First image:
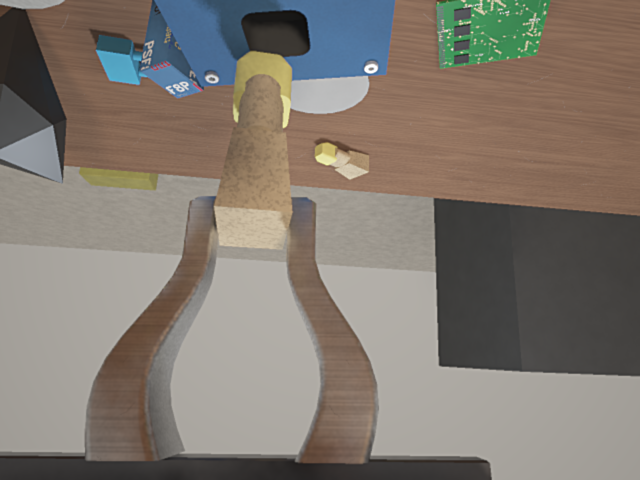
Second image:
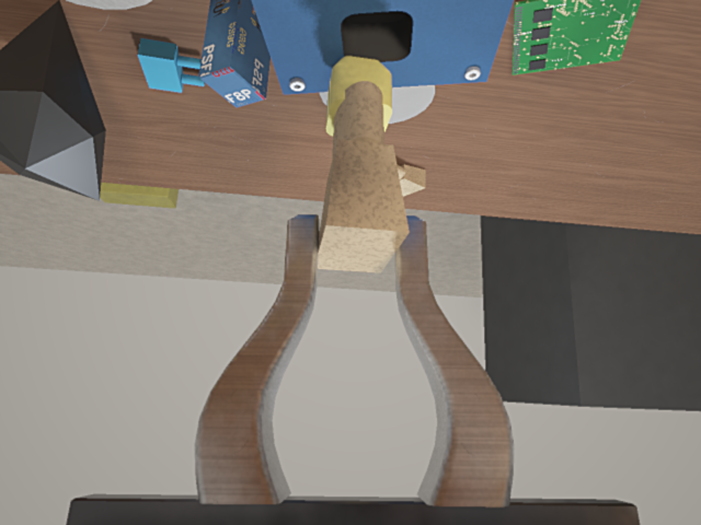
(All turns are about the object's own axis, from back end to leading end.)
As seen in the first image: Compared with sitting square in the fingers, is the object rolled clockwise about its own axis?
yes

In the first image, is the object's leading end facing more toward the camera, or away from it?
away
